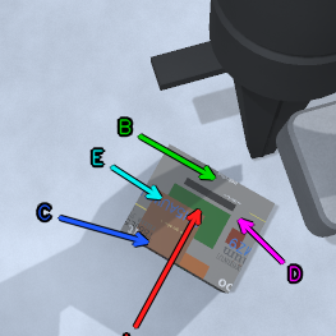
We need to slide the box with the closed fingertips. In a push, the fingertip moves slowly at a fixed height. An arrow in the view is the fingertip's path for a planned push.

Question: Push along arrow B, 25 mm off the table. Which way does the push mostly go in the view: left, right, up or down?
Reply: right

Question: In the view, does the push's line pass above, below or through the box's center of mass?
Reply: Above it

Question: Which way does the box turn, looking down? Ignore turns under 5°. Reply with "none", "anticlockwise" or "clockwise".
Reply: clockwise
